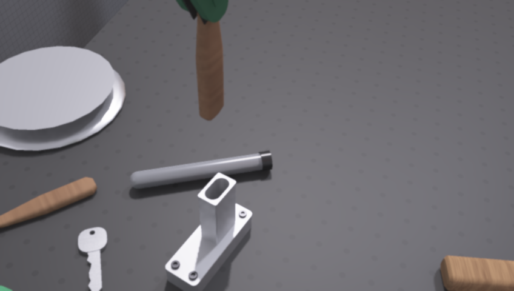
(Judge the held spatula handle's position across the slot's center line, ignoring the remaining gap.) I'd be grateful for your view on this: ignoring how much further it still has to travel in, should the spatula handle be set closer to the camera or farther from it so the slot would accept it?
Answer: farther
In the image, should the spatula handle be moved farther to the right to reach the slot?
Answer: Yes
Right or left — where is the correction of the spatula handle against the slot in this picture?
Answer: Right
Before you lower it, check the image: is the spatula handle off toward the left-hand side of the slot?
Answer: Yes
